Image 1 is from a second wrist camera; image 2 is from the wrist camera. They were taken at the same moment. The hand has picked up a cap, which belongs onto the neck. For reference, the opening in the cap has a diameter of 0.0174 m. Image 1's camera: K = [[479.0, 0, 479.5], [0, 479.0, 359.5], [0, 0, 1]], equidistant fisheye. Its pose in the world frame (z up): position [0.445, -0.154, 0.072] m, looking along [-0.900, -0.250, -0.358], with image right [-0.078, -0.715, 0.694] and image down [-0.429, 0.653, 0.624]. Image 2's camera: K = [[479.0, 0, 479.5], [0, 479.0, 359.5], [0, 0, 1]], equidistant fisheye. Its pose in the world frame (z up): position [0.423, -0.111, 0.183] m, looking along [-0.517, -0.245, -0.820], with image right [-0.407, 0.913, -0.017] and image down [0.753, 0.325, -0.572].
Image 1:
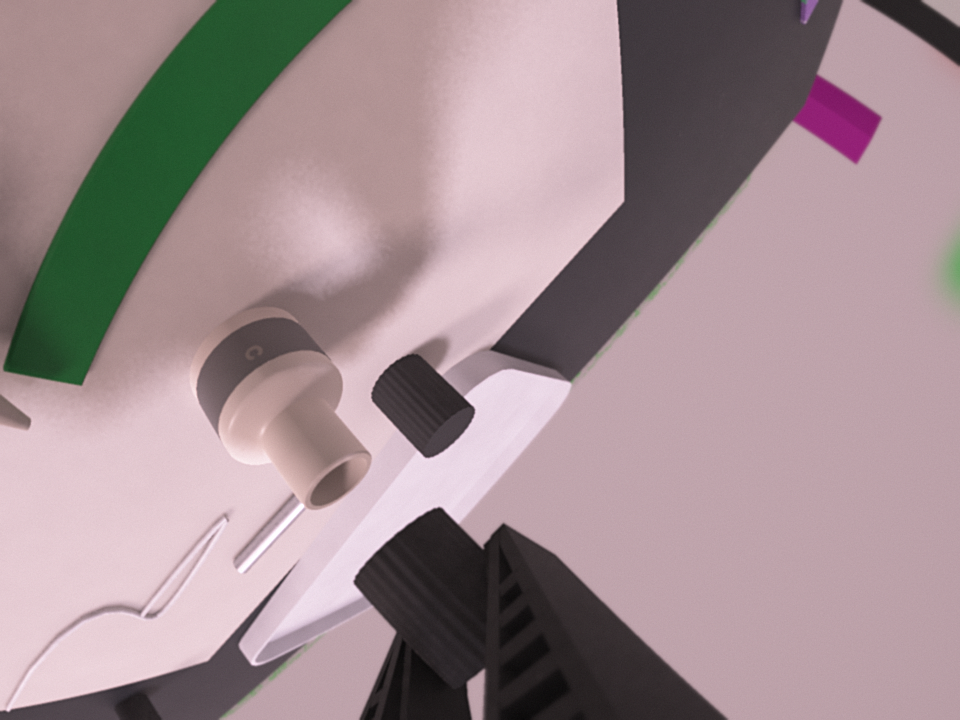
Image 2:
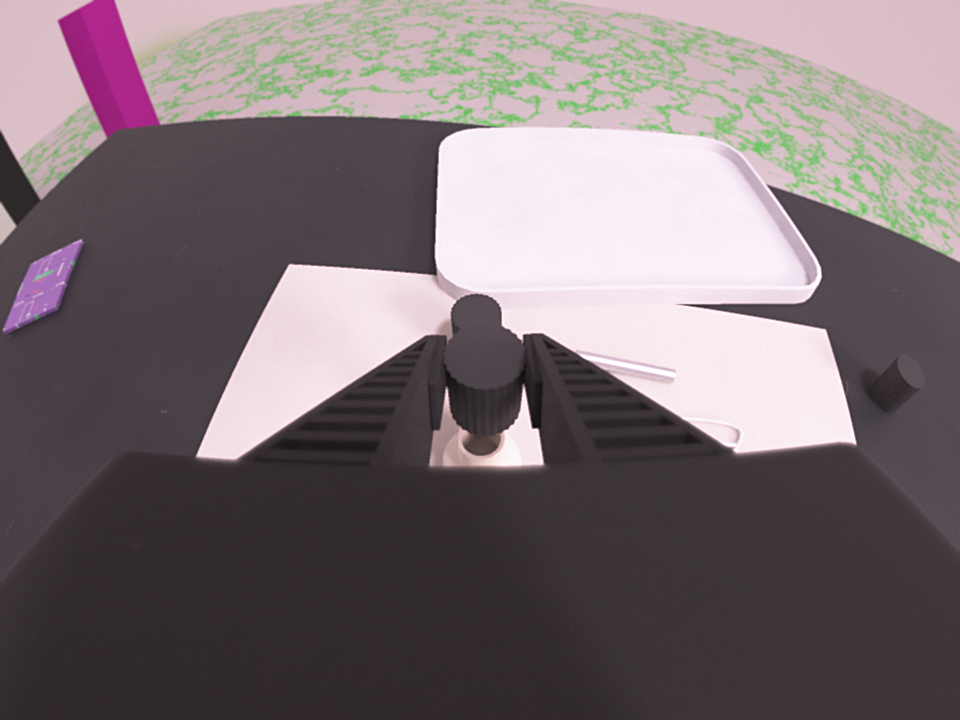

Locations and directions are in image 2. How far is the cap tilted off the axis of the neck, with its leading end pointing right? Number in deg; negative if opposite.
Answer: 0

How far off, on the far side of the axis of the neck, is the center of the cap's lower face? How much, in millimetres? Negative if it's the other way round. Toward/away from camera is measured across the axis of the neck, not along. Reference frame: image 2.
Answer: 3.7

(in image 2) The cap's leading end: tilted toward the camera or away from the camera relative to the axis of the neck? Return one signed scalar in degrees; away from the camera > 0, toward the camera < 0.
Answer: -1

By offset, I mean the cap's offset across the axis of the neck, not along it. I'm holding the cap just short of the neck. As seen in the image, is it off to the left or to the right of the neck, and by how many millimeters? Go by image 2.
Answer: To the right, 1.6 mm
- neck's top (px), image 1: (339, 482)
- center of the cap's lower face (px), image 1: (398, 546)
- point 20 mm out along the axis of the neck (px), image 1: (407, 562)
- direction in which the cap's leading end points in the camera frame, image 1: [-0.70, -0.63, 0.34]
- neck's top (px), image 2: (481, 437)
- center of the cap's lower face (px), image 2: (485, 404)
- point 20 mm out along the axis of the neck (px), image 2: (480, 409)
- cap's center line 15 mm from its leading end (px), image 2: (485, 377)
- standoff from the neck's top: 16.0 mm
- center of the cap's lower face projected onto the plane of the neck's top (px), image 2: (485, 427)
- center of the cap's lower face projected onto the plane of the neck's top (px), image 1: (346, 486)

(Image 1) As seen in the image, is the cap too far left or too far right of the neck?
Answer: Too far right

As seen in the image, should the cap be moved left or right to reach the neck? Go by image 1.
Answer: Left
